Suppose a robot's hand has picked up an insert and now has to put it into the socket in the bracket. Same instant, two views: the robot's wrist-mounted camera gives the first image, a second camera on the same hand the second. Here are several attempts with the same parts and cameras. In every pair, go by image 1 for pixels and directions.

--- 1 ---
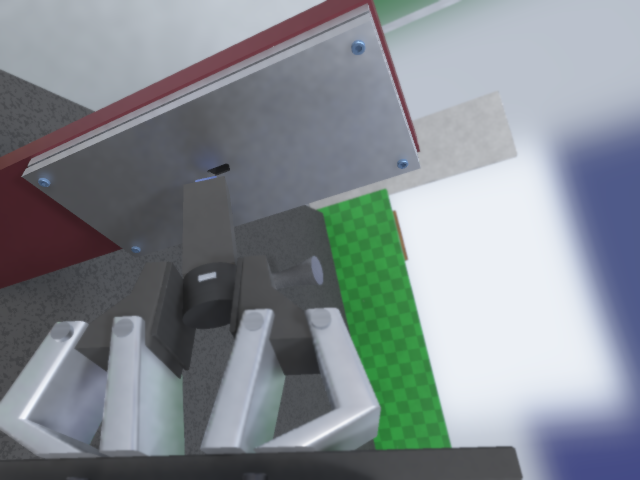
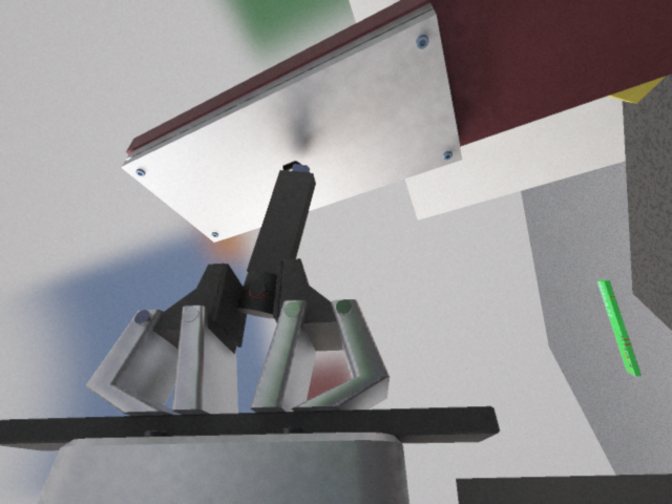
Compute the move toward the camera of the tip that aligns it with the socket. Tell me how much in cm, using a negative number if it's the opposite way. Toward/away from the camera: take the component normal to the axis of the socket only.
0.36
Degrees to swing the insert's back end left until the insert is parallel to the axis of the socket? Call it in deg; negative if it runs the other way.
7
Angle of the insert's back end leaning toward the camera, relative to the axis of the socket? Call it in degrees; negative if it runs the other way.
15
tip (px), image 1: [206, 180]
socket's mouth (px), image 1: [219, 170]

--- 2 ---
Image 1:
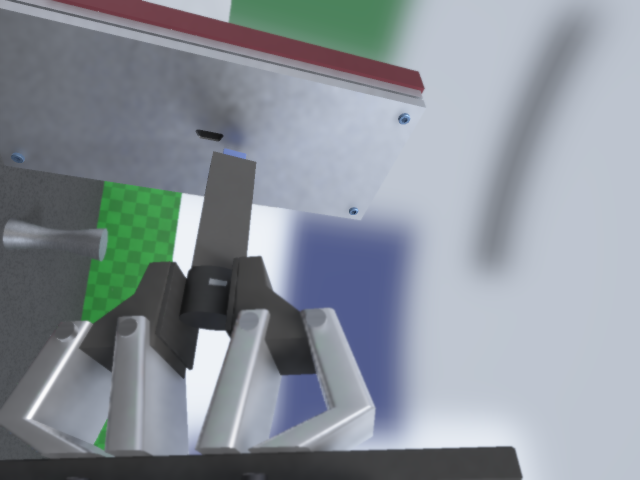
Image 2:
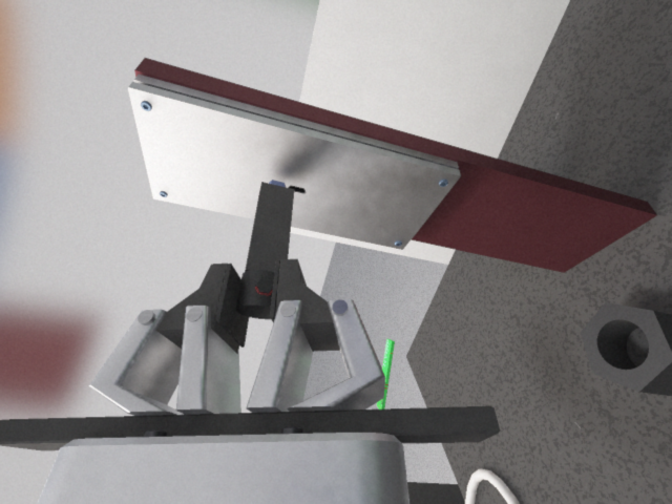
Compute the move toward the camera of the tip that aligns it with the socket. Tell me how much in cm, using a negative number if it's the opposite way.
0.39
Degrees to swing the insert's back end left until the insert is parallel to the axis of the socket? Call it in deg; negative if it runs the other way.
-2
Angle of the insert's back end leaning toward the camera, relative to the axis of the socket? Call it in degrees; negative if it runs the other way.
-1
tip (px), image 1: [234, 153]
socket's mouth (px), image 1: [209, 135]

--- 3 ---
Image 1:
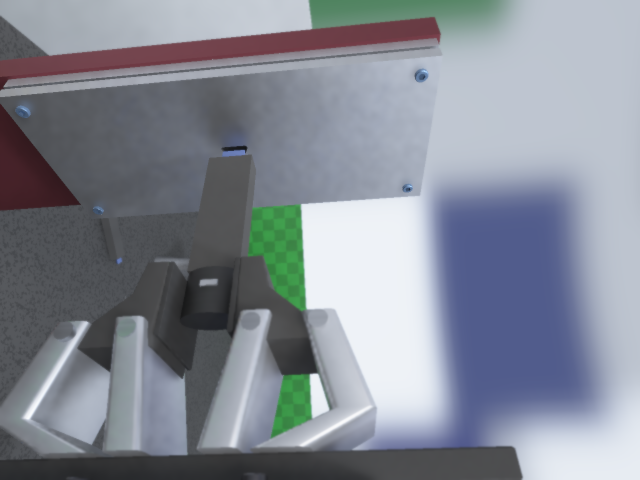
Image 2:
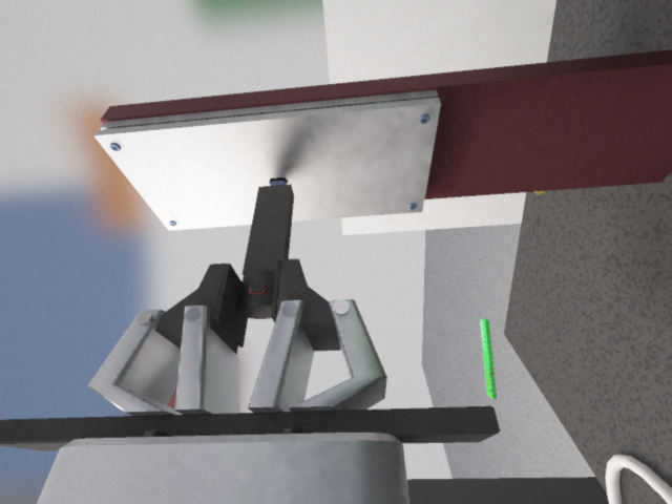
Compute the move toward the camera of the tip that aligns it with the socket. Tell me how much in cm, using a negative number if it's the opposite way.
0.00
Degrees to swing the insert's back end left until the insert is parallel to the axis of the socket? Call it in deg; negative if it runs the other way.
0
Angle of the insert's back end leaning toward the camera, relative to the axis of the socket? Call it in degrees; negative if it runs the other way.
0
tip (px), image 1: [234, 153]
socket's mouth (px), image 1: [235, 150]
